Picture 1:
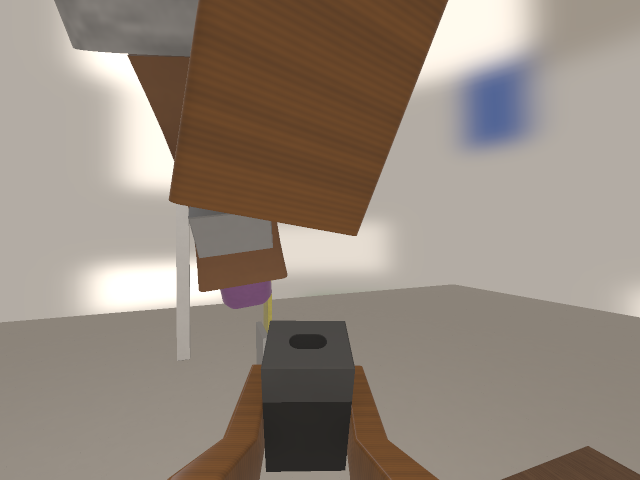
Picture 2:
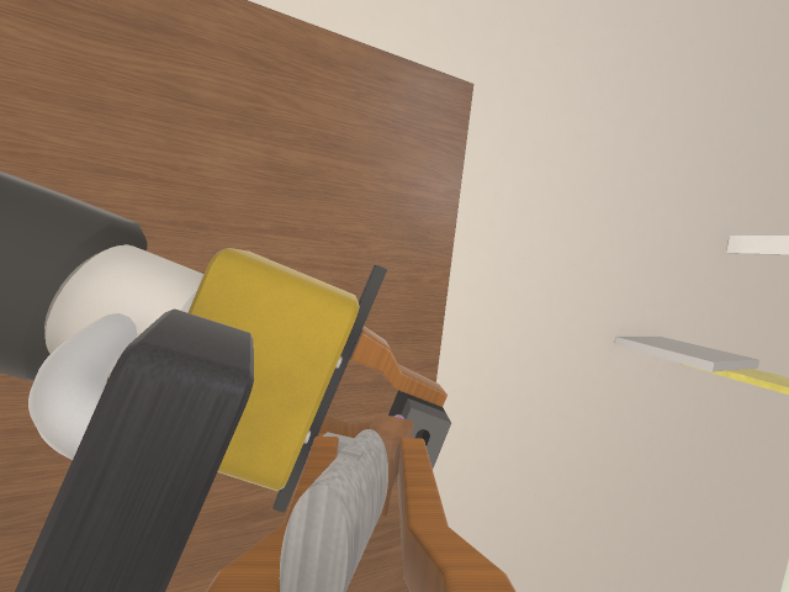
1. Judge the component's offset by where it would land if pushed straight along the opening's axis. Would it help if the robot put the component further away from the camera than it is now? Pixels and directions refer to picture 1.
Yes
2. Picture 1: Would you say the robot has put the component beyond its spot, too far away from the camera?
No
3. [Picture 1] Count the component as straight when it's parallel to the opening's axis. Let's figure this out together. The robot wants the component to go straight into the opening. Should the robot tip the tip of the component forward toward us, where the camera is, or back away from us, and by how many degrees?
Forward toward us, 17.3 degrees.
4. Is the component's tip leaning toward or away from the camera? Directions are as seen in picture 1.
It's leaning away from the camera.
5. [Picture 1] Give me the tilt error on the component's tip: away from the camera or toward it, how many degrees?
Away from the camera, 17.3°
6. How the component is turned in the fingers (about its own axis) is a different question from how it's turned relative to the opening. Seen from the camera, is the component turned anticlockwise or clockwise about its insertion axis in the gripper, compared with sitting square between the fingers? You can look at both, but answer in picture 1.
Clockwise
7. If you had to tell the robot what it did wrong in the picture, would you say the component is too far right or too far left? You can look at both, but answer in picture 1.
I'd say it's too far left.
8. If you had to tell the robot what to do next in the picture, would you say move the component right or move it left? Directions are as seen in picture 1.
I'd say move it right.
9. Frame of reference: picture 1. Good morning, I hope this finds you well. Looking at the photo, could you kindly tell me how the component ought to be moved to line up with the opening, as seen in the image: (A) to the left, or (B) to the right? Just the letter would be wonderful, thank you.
B
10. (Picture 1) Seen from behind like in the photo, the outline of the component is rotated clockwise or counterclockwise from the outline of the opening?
counterclockwise
